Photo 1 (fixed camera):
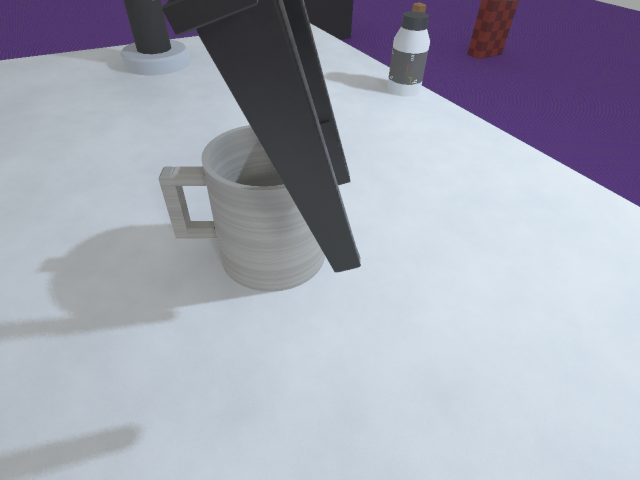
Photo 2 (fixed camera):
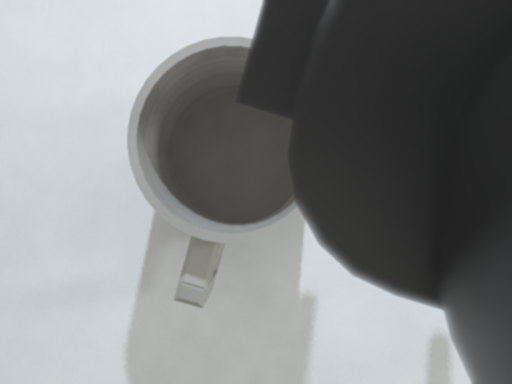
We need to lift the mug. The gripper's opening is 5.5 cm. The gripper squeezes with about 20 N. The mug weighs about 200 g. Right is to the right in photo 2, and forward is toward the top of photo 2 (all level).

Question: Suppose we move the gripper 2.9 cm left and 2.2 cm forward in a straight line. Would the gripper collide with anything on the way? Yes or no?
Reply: No
